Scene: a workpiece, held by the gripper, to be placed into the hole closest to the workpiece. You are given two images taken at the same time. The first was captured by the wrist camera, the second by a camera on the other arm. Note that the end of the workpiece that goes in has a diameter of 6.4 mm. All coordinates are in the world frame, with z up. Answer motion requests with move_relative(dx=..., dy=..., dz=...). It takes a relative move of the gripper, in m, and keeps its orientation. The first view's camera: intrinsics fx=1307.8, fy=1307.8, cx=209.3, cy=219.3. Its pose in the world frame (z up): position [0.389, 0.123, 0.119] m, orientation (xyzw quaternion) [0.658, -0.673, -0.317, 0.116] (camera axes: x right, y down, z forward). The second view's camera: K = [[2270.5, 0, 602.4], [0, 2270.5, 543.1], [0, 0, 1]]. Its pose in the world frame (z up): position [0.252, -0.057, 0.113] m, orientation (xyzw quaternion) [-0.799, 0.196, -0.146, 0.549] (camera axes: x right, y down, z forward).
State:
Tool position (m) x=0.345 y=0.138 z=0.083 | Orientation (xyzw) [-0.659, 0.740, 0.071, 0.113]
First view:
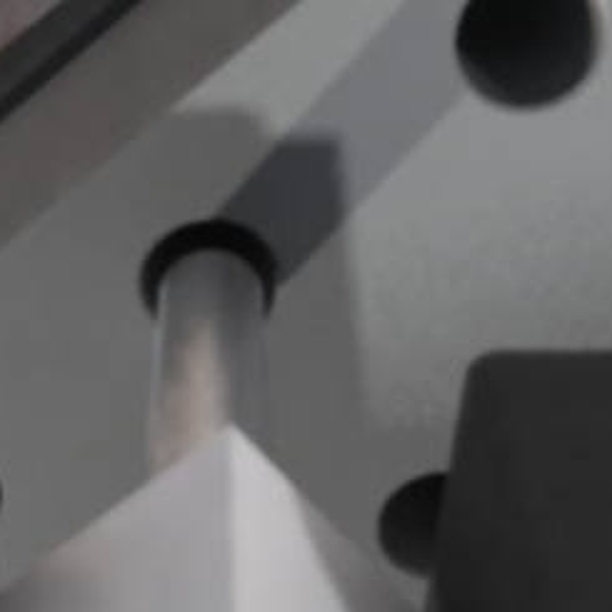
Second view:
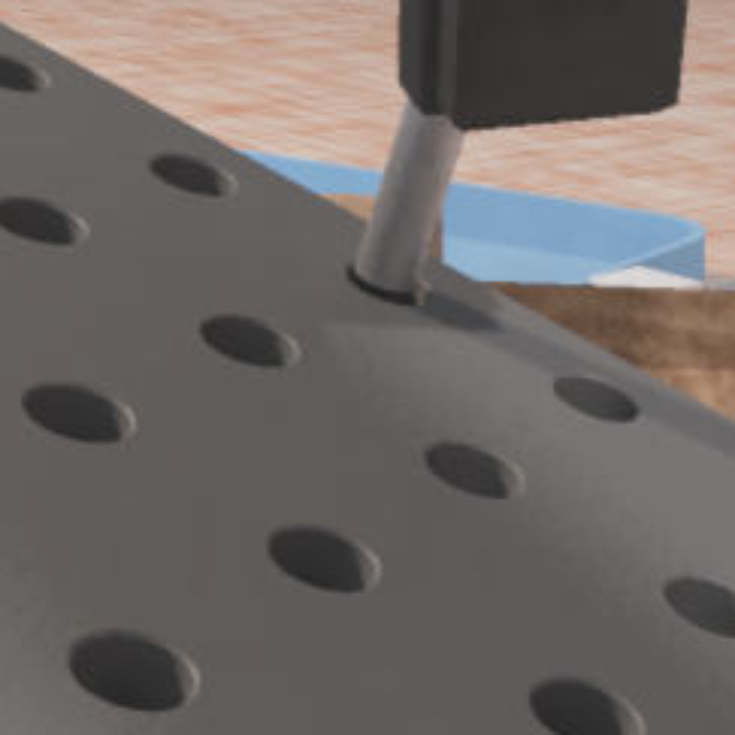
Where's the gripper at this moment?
x=0.345 y=0.138 z=0.083
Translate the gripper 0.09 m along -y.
move_relative(dx=0.000, dy=-0.090, dz=0.000)
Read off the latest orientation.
[-0.659, 0.740, 0.071, 0.113]
